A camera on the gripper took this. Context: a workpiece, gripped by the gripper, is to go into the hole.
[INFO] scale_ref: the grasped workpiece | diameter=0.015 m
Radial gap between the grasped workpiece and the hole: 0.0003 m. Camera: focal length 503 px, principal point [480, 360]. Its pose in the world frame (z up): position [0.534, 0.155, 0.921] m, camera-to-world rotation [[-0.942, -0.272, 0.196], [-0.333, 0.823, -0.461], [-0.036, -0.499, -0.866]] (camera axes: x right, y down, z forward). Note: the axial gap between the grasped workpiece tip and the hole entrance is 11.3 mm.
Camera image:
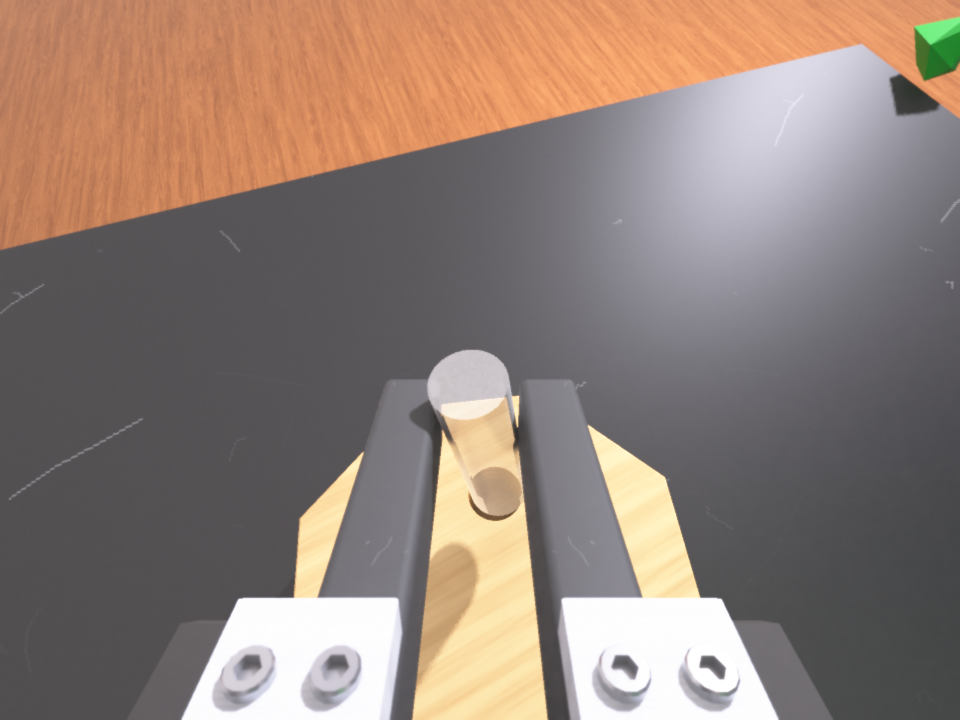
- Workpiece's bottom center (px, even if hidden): [499, 488]
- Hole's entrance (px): [495, 493]
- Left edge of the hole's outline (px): [467, 493]
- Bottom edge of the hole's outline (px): [495, 520]
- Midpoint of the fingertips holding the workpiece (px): [480, 410]
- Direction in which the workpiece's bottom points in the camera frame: [0.14, 0.57, 0.81]
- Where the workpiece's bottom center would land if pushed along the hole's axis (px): [499, 499]
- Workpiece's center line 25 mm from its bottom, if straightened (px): [498, 457]
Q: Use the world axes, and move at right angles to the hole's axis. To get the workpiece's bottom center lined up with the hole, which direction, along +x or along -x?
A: +x
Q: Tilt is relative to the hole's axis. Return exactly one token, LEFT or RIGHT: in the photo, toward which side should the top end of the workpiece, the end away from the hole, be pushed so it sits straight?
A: RIGHT
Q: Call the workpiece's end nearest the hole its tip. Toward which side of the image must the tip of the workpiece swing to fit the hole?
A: Left
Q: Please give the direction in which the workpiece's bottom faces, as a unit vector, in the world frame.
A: [-0.13, 0.05, -0.99]
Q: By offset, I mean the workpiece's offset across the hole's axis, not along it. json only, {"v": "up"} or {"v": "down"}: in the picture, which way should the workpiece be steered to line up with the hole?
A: {"v": "up"}
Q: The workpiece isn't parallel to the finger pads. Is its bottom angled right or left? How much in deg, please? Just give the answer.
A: 8 deg right
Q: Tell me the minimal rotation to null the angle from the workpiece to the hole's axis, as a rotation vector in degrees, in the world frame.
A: [-3, -7, 0]
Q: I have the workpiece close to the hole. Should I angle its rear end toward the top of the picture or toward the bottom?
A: Bottom
